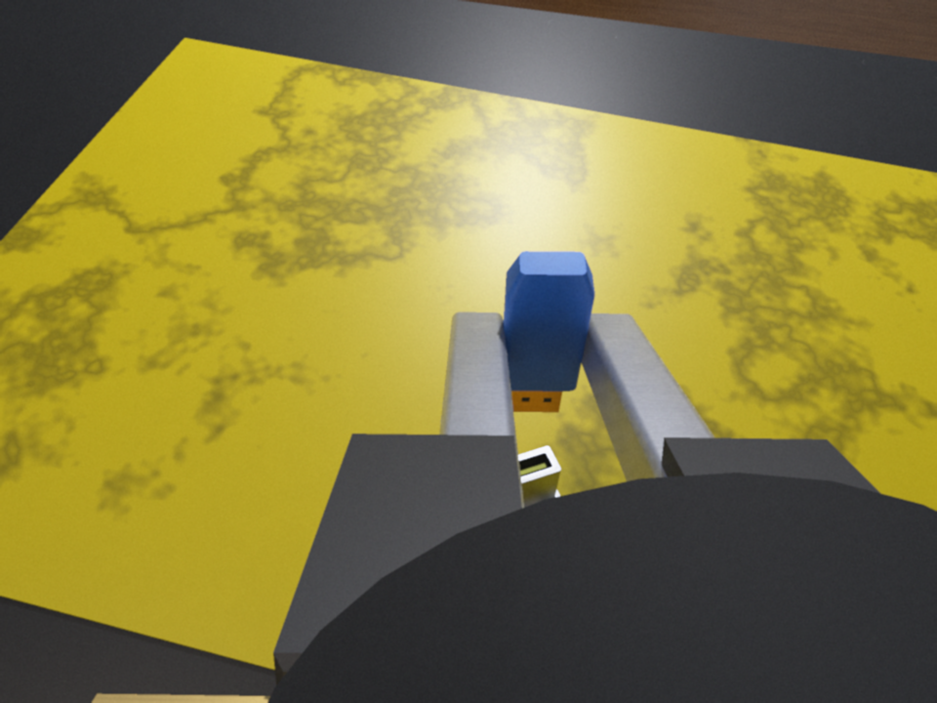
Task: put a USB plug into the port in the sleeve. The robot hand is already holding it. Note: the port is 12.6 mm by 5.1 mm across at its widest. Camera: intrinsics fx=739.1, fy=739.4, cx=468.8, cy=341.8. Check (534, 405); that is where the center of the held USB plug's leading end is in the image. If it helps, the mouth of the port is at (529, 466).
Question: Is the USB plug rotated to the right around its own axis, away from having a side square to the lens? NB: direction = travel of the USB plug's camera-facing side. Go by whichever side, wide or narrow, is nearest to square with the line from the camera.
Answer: yes
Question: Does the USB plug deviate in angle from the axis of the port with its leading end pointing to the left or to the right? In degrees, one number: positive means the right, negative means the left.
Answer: 1
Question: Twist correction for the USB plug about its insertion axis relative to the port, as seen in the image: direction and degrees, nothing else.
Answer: counterclockwise 21°
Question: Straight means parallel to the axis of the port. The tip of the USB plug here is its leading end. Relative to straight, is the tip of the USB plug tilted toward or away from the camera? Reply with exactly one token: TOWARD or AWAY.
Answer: AWAY
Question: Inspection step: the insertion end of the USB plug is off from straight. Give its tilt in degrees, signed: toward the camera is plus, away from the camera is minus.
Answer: -4°
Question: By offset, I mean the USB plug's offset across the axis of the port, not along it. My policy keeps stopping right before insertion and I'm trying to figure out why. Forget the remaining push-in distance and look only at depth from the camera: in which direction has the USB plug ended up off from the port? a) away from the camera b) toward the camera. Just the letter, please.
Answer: b
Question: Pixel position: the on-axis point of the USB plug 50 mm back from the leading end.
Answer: (552, 264)
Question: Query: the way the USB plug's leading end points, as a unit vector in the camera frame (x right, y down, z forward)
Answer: [0.00, 0.62, 0.78]
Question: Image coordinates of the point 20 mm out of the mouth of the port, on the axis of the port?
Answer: (535, 424)
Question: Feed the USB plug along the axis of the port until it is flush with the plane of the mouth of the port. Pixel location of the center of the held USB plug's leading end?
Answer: (525, 468)
